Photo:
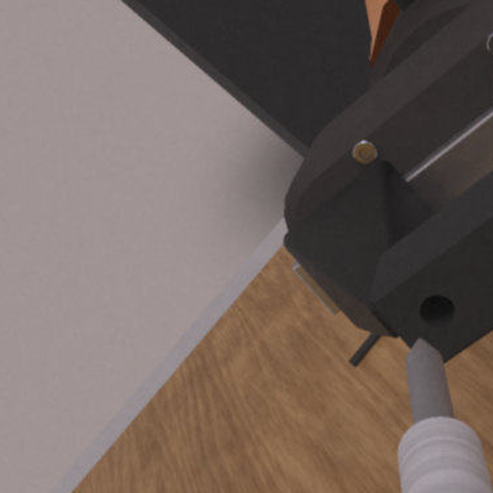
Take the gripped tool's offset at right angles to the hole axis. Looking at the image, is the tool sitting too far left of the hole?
Yes
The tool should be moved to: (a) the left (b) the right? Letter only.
b
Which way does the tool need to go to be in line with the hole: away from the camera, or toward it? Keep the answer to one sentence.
It needs to go away from the camera.
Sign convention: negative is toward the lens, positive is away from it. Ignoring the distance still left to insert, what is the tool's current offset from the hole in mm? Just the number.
-4.9
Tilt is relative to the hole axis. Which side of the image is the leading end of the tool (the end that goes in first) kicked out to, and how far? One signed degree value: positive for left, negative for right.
7°
